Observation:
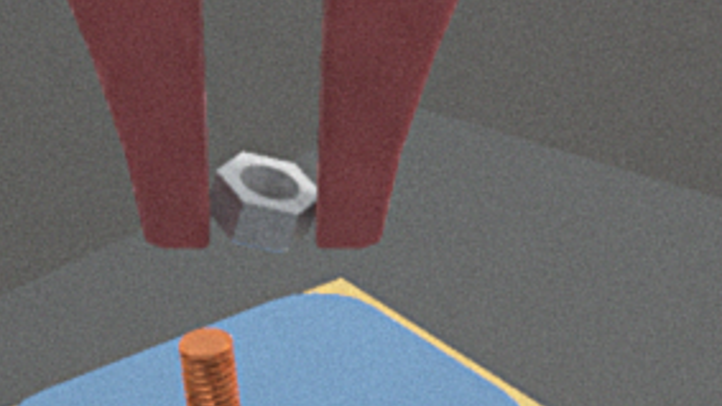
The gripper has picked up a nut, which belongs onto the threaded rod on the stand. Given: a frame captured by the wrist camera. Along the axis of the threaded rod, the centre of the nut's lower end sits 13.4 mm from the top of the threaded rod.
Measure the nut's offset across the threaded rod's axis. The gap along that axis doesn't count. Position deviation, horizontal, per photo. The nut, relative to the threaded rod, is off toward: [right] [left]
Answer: Right
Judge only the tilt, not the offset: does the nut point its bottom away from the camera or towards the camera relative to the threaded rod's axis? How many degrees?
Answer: Away, 8°
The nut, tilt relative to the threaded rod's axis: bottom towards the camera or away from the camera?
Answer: Away
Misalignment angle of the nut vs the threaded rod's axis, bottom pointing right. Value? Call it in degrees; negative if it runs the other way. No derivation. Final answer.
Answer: -21
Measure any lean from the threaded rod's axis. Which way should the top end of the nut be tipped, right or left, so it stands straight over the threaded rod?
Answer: It should be tipped left.
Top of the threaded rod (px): [205, 341]
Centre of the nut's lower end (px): [256, 223]
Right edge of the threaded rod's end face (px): [232, 337]
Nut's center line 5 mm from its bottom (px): [269, 183]
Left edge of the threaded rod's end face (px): [178, 344]
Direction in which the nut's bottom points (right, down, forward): [-0.27, 0.82, 0.51]
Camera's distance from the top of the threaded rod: 16.7 cm
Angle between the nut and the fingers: 24°
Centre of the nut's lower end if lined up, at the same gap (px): [190, 228]
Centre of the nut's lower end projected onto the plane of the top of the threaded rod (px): [268, 335]
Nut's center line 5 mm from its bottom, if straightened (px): [251, 179]
